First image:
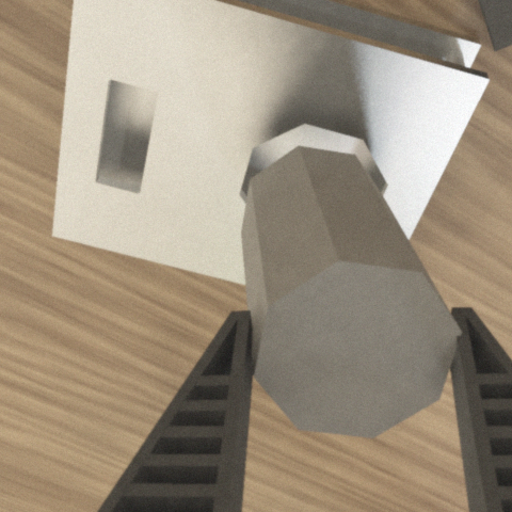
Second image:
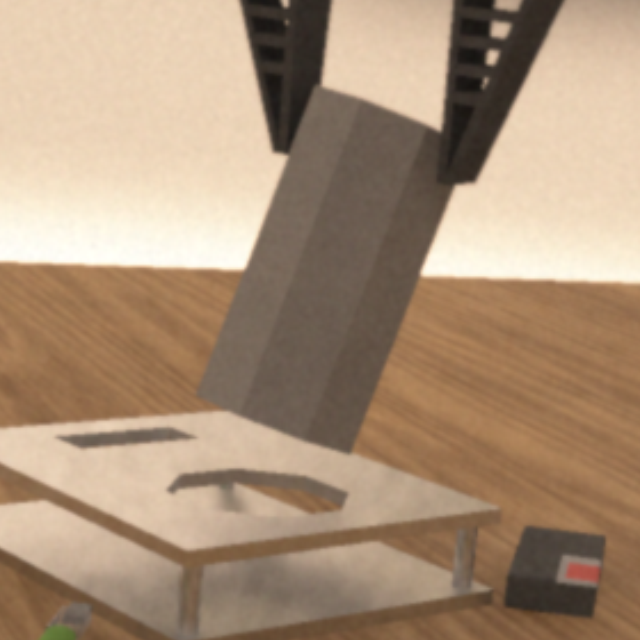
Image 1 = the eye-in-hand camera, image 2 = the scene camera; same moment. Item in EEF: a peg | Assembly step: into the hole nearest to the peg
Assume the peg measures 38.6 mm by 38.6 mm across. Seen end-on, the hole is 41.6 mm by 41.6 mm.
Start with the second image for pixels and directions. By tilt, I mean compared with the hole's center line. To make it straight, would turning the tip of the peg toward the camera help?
No
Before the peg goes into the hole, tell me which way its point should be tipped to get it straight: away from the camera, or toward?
Away
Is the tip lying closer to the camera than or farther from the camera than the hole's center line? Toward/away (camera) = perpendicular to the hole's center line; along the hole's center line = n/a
Farther
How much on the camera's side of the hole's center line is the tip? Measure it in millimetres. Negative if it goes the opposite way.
-1.8
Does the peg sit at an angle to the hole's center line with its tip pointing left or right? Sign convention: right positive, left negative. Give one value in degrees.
-16
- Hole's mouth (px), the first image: x=312, y=189
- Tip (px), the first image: x=312, y=216
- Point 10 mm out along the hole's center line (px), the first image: x=310, y=209
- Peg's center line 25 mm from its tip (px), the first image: x=323, y=250
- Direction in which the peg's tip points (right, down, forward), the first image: [-0.05, -0.46, 0.89]
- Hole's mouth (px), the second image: x=258, y=491
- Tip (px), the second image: x=273, y=422
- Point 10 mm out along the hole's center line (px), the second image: x=262, y=451
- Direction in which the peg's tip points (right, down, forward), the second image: [-0.37, 0.93, 0.04]
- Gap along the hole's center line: 16.7 mm
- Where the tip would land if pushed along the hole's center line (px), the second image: x=268, y=490
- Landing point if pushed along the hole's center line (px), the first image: x=315, y=182
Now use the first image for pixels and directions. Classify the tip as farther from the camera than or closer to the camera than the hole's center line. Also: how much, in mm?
2.8 mm closer
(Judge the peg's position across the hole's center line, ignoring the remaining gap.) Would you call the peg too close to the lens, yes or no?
Yes
